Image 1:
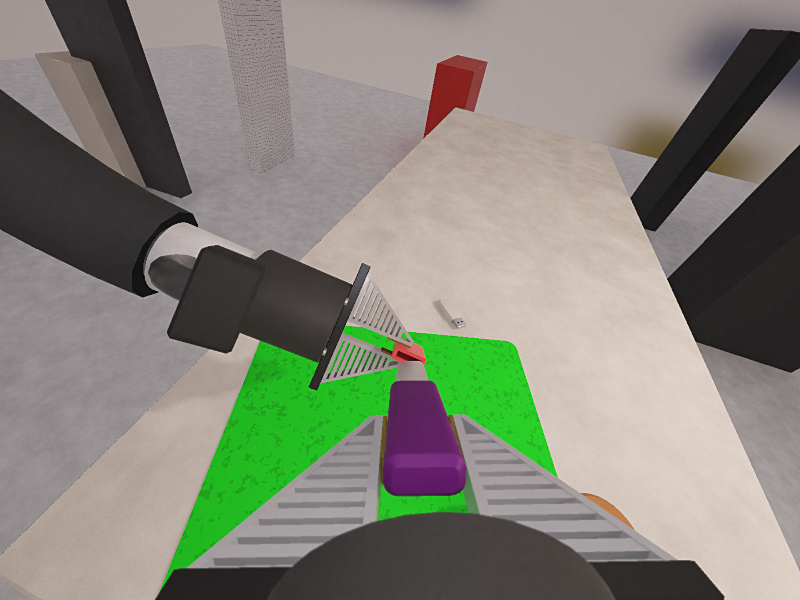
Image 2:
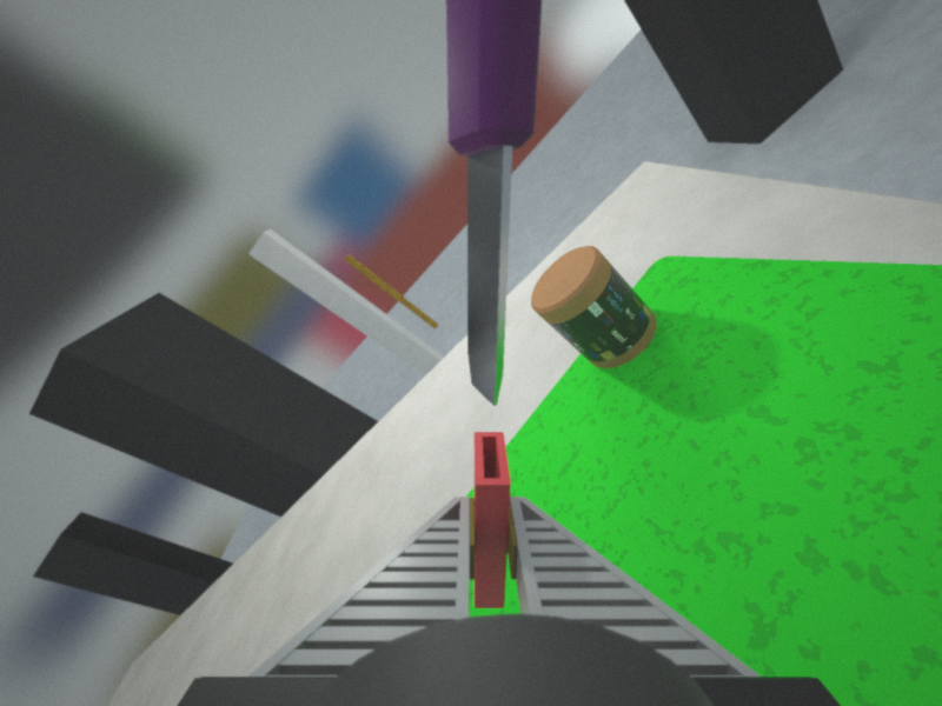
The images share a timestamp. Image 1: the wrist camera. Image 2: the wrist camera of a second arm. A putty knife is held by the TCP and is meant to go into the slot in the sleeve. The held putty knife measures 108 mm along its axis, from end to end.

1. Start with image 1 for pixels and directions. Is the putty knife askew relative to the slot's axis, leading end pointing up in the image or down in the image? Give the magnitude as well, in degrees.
up, 0.3 degrees
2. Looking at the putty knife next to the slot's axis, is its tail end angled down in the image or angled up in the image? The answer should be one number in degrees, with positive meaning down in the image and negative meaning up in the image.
+0.3
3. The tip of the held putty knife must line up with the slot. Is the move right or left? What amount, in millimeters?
0.0 mm
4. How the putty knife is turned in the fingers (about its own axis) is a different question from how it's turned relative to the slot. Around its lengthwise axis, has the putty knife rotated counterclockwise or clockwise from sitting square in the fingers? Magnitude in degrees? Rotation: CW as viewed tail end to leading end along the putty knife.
0.0 degrees
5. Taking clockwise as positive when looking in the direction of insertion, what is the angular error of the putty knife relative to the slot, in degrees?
-24.7°
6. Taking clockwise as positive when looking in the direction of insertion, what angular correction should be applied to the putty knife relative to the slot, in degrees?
24.7°
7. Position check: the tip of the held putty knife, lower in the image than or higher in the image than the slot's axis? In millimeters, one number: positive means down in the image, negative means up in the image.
-2.2
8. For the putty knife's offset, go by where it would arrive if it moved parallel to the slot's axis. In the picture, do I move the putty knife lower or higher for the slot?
Move it lower in the picture.
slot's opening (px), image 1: [408, 358]
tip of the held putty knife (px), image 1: [409, 361]
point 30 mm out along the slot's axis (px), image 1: [410, 371]
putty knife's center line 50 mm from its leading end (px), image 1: [413, 391]
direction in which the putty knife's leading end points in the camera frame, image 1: [0.00, -0.05, 1.00]
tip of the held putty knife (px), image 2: [483, 394]
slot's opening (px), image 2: [490, 455]
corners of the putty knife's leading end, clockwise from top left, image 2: [471, 384], [474, 383], [497, 405], [493, 406]
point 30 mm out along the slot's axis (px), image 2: [493, 343]
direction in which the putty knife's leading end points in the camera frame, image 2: [0.00, 0.93, 0.37]
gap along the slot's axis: 17.8 mm
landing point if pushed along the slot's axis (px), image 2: [482, 458]
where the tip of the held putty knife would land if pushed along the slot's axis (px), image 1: [408, 355]
